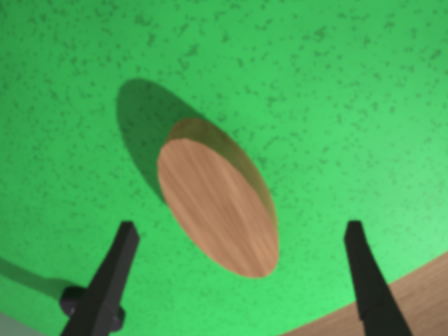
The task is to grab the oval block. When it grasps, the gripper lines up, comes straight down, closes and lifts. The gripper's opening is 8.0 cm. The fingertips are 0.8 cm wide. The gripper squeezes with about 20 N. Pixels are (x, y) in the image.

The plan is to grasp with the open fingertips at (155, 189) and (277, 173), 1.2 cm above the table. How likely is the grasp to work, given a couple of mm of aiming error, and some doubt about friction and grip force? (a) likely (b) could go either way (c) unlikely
a
